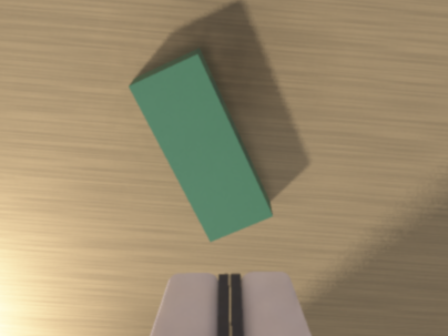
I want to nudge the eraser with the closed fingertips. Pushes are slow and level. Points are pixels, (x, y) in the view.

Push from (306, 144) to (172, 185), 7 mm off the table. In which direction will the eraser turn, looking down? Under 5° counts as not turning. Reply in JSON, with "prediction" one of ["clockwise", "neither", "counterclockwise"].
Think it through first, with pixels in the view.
In the view, it goes mostly left.
The center of mass is at (205, 148).
The push's line passes below the center of mass.
Pushing left, below the center of mass, turns it clockwise.
Answer: {"prediction": "clockwise"}
